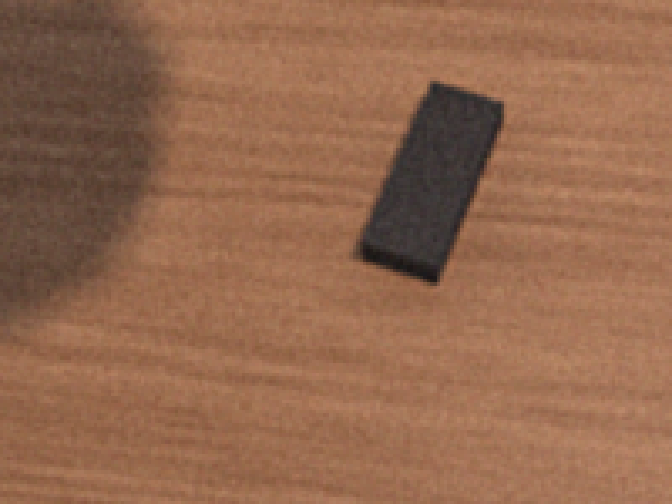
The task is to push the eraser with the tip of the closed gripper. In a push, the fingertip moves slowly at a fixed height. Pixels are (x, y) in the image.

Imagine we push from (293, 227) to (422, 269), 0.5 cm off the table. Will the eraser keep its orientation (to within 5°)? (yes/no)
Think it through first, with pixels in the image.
In the image, it goes mostly right.
The center of mass is at (434, 181).
The push's line passes below the center of mass.
Pushing right, below the center of mass, turns it counterclockwise.
Answer: no
